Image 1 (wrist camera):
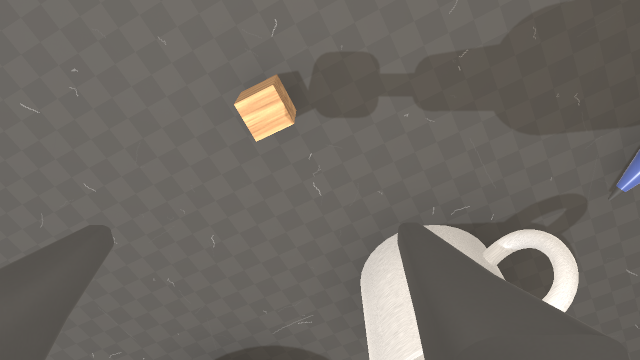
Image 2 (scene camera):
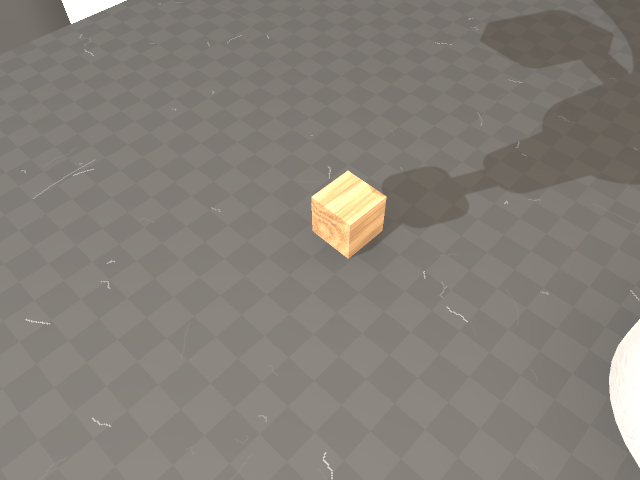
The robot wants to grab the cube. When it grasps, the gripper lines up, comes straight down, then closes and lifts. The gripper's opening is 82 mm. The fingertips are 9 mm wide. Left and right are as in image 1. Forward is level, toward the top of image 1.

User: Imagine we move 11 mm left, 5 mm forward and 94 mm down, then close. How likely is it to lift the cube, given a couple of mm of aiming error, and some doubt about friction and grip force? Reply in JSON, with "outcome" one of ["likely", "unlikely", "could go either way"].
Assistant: {"outcome": "could go either way"}

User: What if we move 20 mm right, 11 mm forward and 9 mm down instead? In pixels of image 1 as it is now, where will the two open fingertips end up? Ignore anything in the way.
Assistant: (184, 188) and (462, 186)

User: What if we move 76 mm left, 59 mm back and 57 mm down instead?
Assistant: (28, 271) and (203, 269)

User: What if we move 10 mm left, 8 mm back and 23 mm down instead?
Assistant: (116, 216) and (355, 214)

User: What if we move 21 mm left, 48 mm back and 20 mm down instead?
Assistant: (107, 310) and (323, 309)

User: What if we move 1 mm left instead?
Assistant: (109, 236) and (394, 234)

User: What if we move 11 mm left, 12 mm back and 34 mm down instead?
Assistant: (130, 211) and (351, 209)
